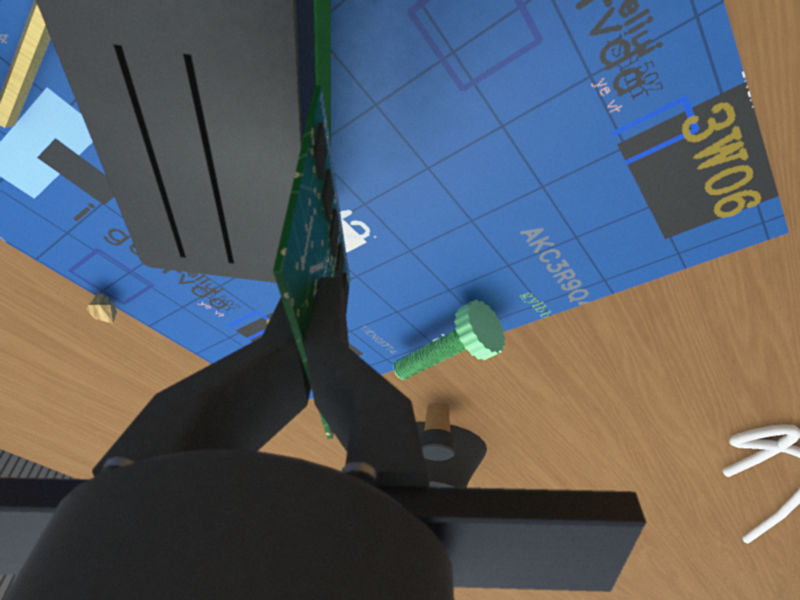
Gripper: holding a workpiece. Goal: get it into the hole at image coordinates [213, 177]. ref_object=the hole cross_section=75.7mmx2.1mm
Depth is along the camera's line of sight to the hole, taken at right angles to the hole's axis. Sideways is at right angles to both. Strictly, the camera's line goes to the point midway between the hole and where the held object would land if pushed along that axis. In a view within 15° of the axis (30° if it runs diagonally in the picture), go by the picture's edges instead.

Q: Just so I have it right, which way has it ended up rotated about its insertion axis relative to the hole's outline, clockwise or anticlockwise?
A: Anticlockwise

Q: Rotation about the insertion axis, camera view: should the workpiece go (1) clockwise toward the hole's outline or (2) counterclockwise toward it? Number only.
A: 1

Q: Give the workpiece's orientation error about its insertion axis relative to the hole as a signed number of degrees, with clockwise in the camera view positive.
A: -7°

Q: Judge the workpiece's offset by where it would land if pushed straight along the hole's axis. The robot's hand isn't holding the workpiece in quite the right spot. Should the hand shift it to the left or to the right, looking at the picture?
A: It should shift it to the left.

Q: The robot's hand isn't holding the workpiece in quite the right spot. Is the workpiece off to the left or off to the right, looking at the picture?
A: It's off to the right.

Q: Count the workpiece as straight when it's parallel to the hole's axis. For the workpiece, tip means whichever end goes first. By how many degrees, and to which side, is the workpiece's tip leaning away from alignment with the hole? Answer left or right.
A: 4 degrees, left

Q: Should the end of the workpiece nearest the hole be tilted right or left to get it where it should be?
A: right
